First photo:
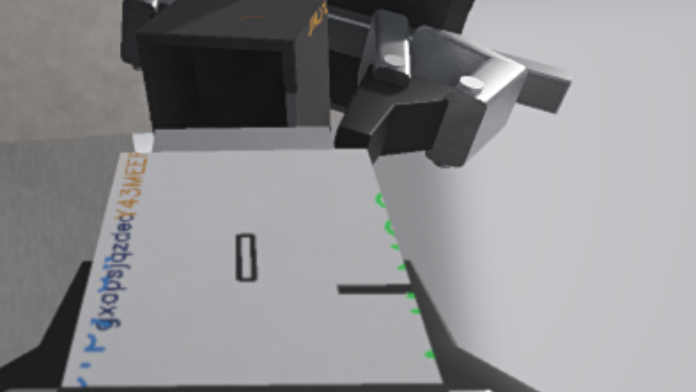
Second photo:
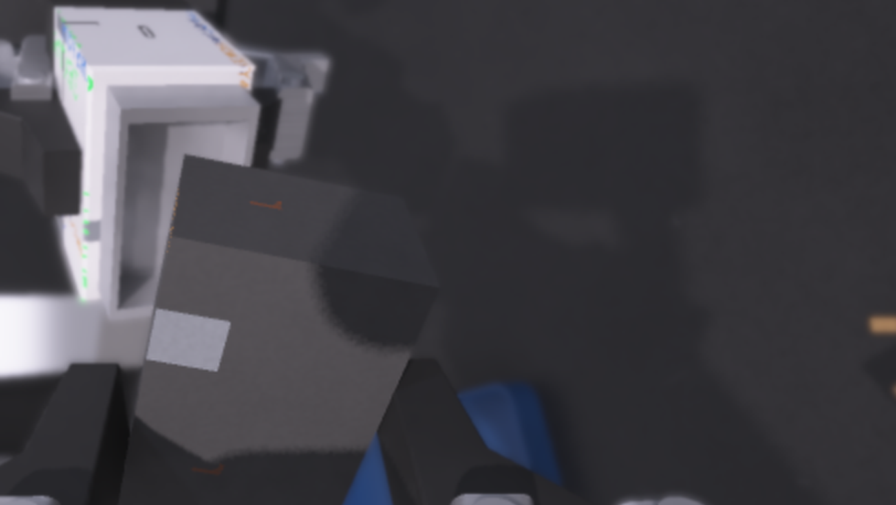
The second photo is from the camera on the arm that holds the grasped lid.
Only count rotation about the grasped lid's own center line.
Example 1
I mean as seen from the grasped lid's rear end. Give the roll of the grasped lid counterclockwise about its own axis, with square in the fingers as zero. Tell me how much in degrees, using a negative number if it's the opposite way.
-14
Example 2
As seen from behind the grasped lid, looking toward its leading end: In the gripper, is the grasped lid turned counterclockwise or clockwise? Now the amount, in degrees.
clockwise, 14 degrees
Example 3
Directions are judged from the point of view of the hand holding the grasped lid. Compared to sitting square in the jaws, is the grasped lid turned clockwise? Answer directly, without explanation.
yes
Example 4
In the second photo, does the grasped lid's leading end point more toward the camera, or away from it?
away
